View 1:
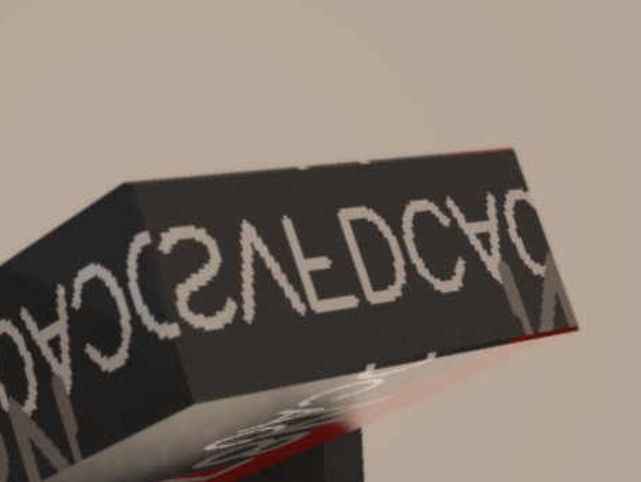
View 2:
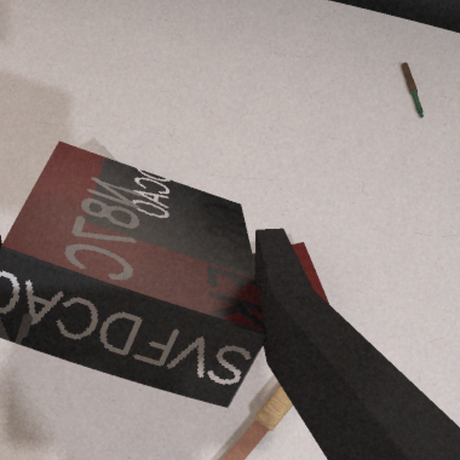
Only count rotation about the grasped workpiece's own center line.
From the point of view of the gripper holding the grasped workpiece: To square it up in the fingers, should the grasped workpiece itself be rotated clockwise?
No
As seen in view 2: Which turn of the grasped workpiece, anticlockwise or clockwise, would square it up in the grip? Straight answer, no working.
Anticlockwise
